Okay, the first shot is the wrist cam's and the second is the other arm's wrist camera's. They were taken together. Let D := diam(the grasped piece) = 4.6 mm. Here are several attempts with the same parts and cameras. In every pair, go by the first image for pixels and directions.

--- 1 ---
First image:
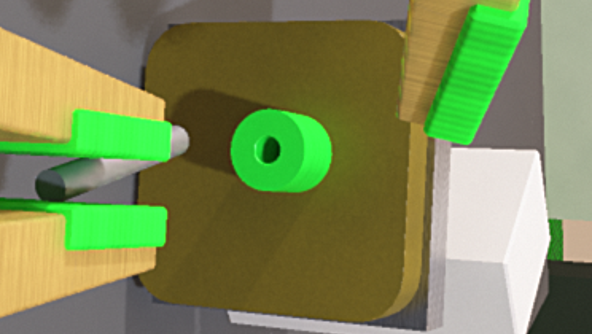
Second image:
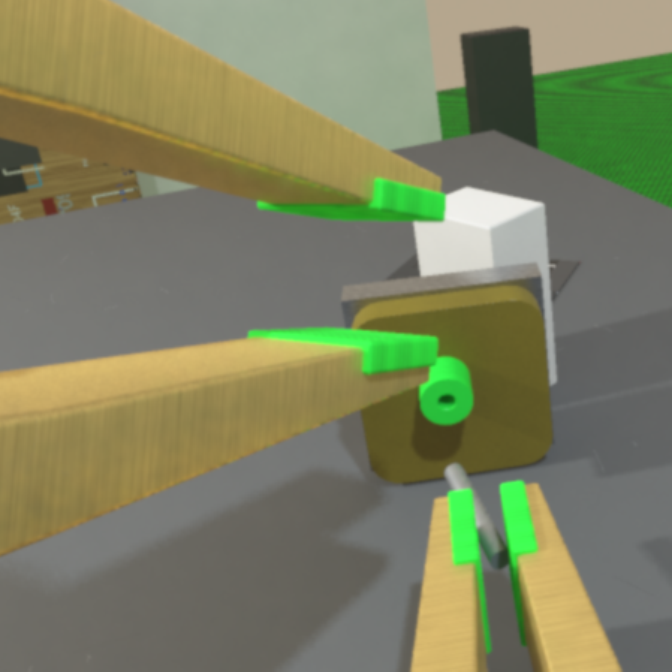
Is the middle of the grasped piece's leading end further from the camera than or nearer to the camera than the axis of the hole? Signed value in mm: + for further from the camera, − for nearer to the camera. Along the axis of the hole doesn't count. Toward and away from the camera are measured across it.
3
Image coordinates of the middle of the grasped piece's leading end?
(175, 140)
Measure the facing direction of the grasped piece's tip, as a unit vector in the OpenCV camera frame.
[0.37, -0.17, 0.91]

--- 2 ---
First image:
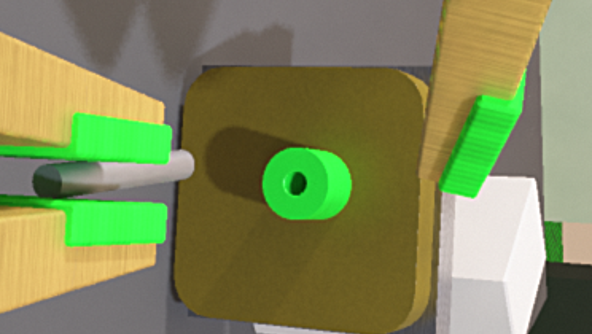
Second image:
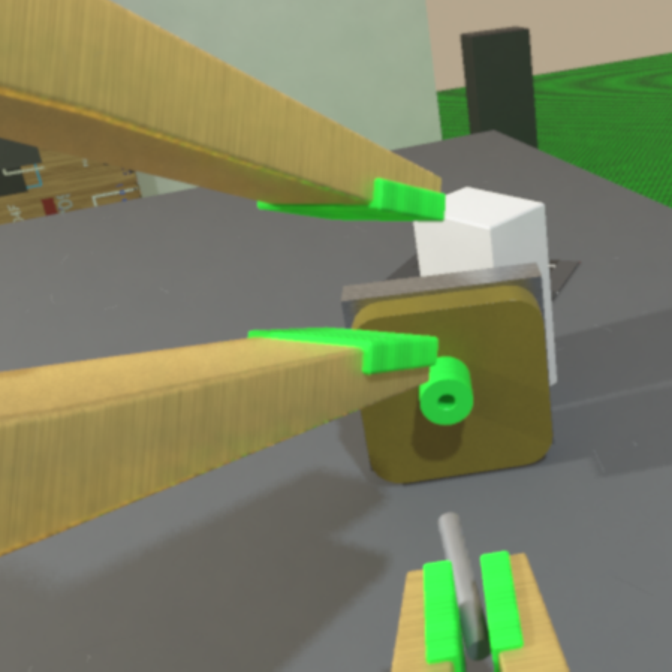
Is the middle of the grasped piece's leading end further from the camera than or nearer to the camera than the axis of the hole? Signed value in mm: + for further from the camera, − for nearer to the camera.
-4
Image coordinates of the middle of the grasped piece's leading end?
(181, 164)
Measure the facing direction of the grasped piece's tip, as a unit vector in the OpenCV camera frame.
[0.41, -0.04, 0.91]

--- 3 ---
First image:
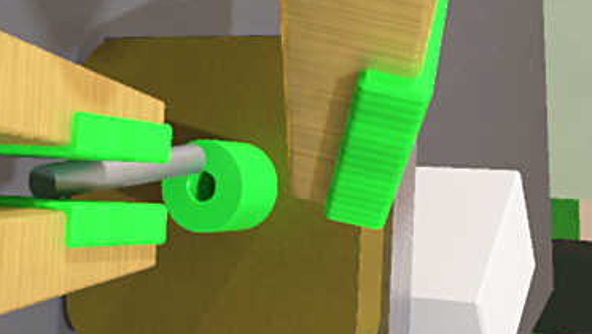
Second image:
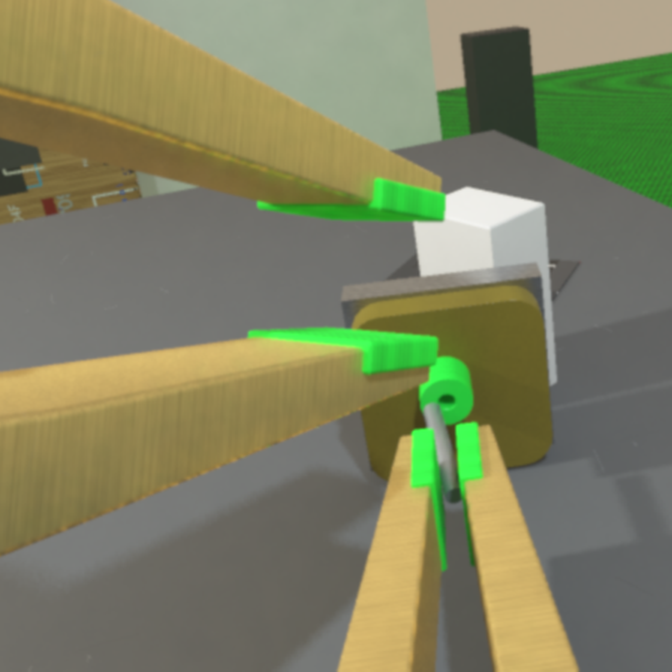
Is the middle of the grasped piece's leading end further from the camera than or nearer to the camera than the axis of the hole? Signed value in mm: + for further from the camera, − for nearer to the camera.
1
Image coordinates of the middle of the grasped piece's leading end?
(193, 159)
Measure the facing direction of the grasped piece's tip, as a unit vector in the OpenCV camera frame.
[0.49, -0.07, 0.87]

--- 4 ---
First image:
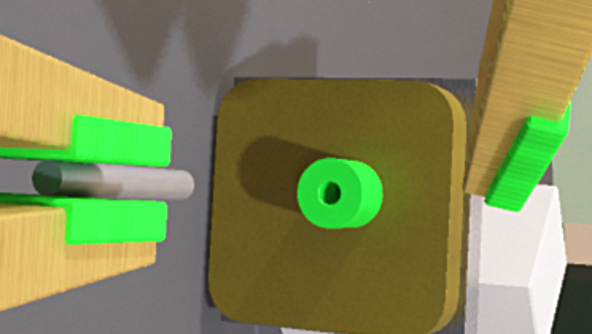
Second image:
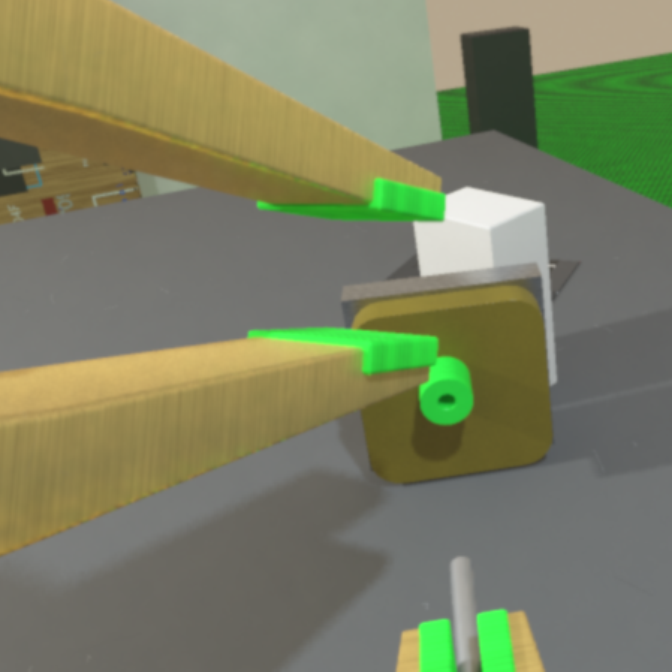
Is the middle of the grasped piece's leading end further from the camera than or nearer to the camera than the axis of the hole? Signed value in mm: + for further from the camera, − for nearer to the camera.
0
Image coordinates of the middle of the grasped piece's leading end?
(180, 185)
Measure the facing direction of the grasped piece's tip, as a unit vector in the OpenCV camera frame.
[0.41, 0.07, 0.91]
